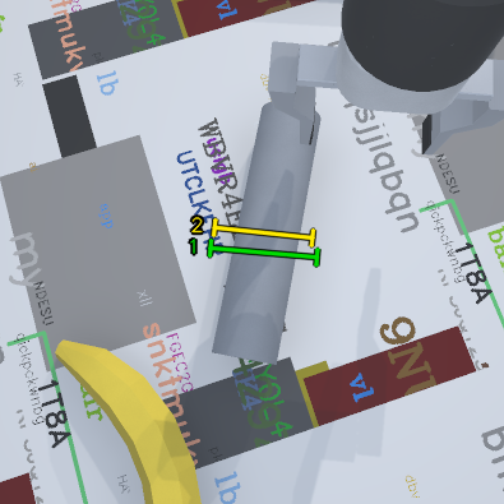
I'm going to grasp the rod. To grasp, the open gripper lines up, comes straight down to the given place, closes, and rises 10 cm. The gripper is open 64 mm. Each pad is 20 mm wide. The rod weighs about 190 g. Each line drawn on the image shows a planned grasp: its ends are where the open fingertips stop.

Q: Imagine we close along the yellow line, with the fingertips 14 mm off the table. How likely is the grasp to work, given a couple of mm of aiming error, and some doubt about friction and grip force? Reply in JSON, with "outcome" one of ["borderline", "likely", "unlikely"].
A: {"outcome": "likely"}
